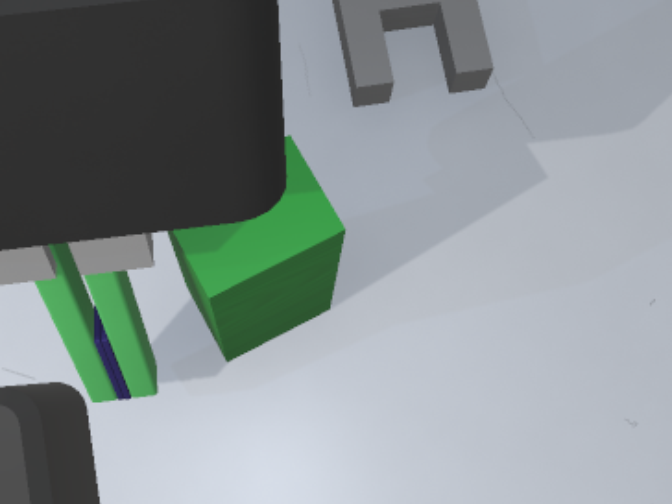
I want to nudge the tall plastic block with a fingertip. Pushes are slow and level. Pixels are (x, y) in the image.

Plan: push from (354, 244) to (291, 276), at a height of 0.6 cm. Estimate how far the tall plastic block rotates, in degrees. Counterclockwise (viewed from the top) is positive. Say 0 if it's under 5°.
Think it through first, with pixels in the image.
In the image, it goes mostly left.
The center of mass is at (254, 262). Projected to the push's height, it's at (257, 293).
The push's line passes through the center of mass.
Pushing left, through the center of mass, slides it with almost no turn.
Answer: 0
